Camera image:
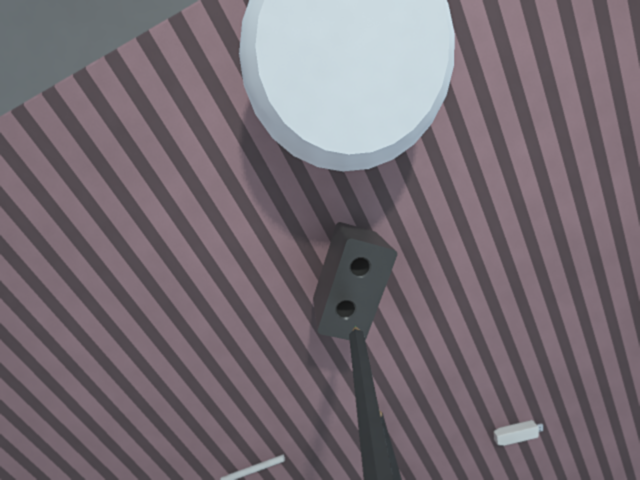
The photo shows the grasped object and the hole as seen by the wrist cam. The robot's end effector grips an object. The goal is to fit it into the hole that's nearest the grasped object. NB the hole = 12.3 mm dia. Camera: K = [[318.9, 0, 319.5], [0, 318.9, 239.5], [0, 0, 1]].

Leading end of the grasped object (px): (355, 327)
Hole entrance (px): (345, 309)
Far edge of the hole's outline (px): (348, 317)
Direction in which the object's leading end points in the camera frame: [0.04, -0.16, 0.99]
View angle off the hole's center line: 30°
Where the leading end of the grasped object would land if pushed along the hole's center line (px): (352, 318)
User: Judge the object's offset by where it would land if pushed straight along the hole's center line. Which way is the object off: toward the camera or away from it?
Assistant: Away from the camera, 7.2 mm.
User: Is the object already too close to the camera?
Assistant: No
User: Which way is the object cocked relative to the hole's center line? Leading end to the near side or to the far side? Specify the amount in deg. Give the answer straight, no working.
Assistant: Far side, 9°
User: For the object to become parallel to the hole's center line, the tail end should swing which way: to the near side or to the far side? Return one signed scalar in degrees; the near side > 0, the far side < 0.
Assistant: -9
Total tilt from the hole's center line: 10°
